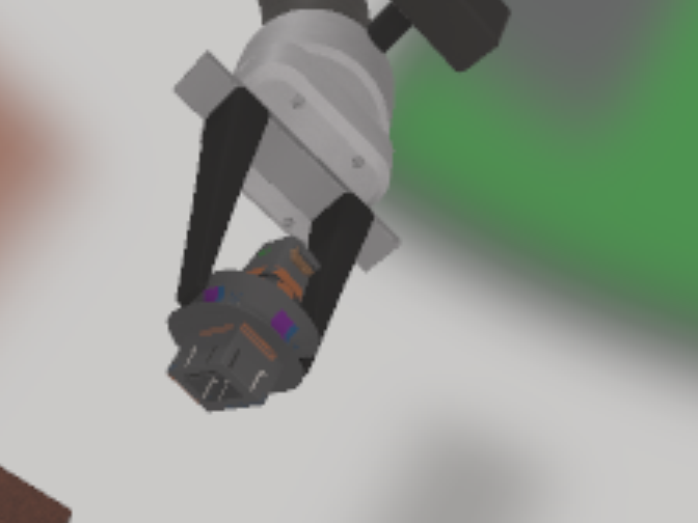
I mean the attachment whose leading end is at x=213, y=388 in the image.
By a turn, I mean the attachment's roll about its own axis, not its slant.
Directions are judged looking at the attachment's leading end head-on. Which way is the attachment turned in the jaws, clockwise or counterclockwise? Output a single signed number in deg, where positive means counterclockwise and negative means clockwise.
-10
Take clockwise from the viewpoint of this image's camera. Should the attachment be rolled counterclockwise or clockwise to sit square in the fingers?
counterclockwise
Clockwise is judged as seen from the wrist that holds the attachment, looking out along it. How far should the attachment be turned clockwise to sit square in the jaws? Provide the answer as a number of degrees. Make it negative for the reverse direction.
10
